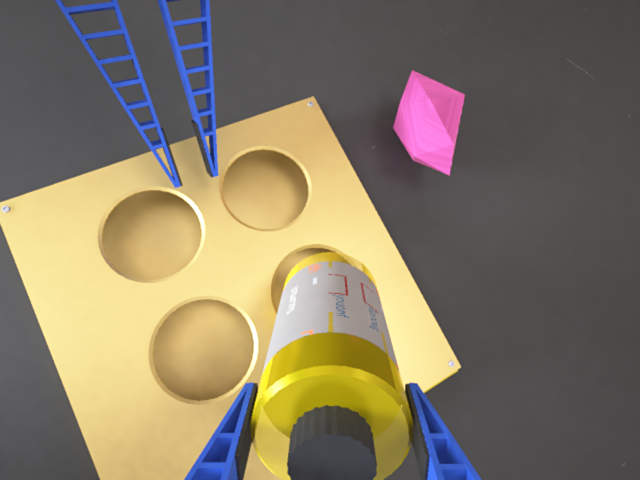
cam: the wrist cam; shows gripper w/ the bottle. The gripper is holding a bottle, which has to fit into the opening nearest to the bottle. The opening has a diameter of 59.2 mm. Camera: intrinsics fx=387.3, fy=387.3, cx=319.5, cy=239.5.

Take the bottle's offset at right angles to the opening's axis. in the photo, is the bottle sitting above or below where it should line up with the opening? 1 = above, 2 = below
2

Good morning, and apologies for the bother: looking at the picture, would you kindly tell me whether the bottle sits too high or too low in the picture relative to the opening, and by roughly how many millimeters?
Too low, by 5.2 mm

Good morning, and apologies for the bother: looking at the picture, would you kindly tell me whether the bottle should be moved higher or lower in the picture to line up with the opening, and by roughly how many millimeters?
Higher, by 5.2 mm

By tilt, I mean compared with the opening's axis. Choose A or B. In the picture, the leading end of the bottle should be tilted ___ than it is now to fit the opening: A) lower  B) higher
A

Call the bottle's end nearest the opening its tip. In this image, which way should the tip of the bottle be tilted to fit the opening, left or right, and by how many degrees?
Left, 11 degrees

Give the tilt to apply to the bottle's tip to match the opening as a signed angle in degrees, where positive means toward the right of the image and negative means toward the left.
-11°

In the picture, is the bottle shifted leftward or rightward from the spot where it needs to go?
It's shifted rightward.

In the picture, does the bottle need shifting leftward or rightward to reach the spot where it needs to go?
It needs shifting leftward.

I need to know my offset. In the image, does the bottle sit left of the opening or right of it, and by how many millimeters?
Right of it, 2.8 mm
